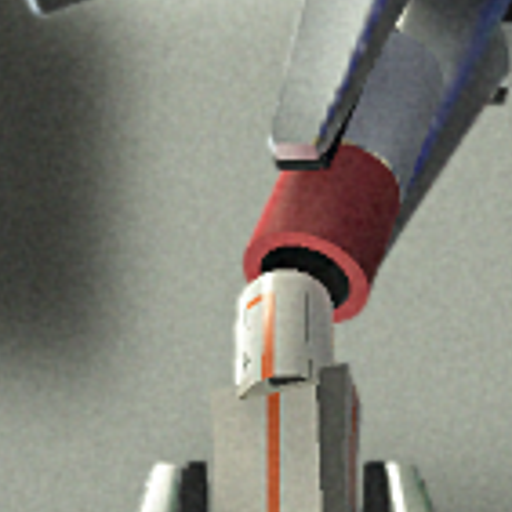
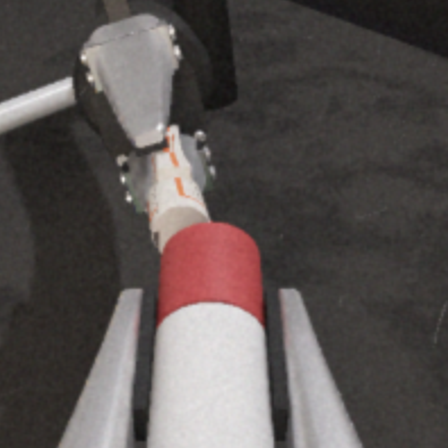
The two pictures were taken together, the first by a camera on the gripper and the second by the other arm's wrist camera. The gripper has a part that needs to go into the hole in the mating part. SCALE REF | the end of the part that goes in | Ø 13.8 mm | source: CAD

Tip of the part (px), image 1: [285, 305]
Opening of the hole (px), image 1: [304, 279]
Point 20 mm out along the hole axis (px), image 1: [265, 375]
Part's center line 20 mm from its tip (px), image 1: [286, 395]
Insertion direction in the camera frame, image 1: [0.30, -0.67, 0.68]
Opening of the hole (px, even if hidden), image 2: [210, 260]
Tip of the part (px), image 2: [181, 232]
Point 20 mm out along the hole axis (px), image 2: [210, 201]
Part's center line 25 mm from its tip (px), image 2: [174, 198]
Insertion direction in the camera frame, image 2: [0.00, 0.54, -0.84]
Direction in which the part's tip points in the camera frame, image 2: [0.12, 0.22, -0.97]
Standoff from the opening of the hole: 12 mm
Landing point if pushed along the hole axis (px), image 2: [180, 268]
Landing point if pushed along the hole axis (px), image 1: [308, 250]
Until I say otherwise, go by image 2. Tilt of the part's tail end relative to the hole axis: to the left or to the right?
Left
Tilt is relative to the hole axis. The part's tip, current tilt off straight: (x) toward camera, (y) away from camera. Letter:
x
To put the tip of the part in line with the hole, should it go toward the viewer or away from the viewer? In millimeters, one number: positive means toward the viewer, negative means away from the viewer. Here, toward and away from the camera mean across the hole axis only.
3
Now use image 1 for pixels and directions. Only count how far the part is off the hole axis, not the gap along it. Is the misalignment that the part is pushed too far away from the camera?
No
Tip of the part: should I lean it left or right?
Right.
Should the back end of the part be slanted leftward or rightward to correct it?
It should be slanted leftward.
